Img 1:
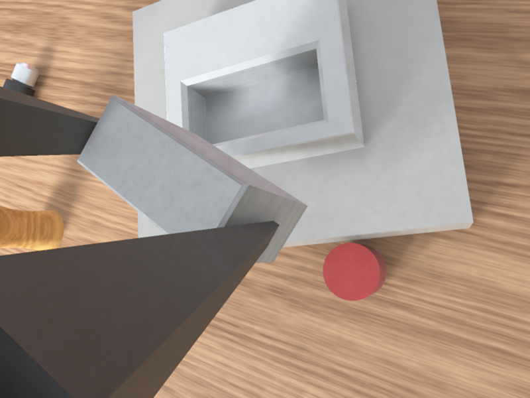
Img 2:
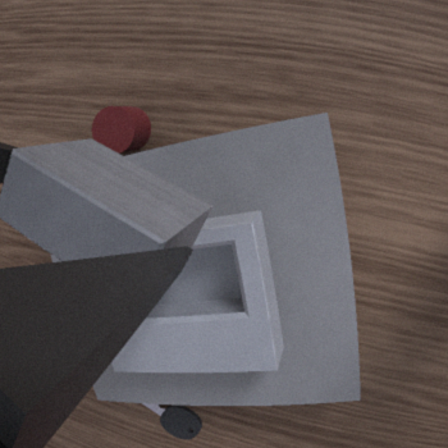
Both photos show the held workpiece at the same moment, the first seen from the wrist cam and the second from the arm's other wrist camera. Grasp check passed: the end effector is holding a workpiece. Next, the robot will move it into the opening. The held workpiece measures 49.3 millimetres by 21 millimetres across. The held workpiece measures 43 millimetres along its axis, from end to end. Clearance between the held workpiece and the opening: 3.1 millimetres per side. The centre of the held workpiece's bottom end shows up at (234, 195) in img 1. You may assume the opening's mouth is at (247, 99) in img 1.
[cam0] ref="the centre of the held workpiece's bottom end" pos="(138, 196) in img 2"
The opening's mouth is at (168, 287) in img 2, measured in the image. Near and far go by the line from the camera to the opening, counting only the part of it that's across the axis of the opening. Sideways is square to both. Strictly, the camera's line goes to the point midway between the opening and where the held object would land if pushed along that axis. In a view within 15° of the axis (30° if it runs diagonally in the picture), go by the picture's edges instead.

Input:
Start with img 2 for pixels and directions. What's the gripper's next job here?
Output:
Roll the workpiece 38.9° anticlockwise, as seen from its rear end. Shift the workpiece 6 mm to the right and 38 mm toward the bottom of the picture. Then guide it straight in.
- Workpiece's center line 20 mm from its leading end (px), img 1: (202, 186)
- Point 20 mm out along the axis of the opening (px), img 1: (221, 79)
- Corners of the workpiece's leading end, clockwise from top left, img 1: (200, 139), (304, 207), (273, 258), (174, 184)
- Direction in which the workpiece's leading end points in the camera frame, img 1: [0.41, 0.13, 0.90]
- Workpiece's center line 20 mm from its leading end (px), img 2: (111, 208)
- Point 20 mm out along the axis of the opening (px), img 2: (147, 308)
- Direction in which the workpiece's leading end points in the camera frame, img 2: [0.33, -0.24, 0.91]
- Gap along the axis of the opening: 11 mm
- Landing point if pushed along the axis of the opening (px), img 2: (151, 191)
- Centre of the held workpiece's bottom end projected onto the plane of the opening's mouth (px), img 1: (249, 199)

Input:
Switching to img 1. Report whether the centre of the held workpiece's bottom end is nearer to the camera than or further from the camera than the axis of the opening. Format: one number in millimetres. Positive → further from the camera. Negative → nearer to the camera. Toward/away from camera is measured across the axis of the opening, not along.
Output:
-21

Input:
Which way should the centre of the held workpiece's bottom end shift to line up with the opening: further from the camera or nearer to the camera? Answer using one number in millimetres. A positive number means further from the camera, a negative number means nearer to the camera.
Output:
+21

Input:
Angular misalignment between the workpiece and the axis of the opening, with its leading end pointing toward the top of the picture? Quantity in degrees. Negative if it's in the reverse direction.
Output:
+0.3

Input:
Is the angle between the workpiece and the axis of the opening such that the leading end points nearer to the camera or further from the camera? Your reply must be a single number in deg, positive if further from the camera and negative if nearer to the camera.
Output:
-0.4
